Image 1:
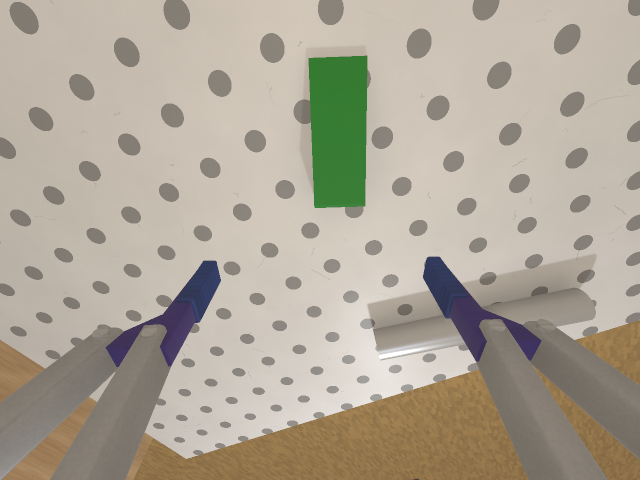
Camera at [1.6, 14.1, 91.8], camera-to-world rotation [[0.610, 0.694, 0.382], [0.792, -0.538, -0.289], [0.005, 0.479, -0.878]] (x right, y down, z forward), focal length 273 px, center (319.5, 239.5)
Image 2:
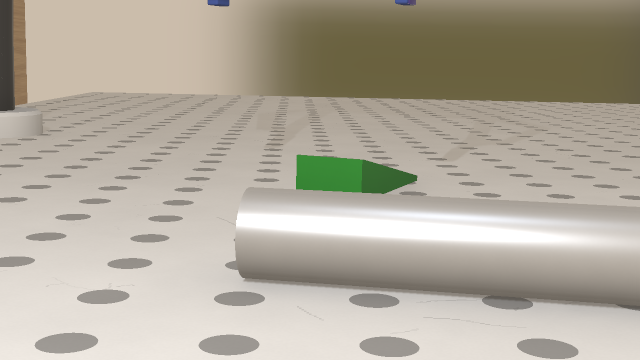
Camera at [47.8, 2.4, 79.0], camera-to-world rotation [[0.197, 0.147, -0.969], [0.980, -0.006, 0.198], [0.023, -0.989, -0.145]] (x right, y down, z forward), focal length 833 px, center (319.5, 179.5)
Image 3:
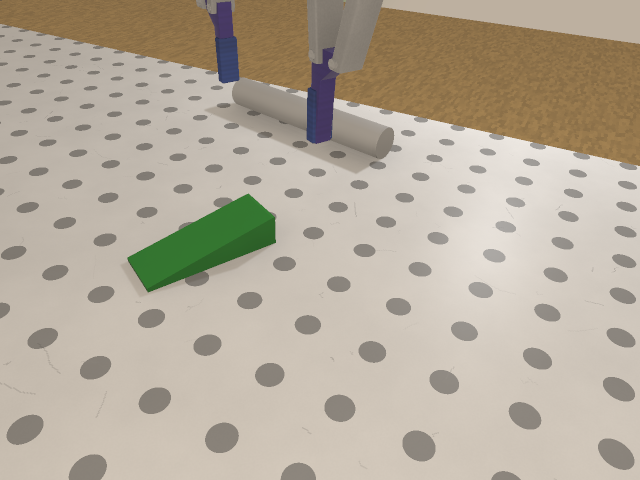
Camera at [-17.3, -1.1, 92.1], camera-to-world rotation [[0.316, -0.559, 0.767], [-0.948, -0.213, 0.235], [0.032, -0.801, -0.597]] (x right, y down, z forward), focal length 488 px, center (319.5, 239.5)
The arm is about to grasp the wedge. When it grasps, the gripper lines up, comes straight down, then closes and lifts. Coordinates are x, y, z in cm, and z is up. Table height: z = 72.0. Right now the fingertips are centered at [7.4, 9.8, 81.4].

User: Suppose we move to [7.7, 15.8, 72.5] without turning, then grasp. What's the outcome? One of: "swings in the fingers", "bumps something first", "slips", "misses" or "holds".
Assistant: bumps something first
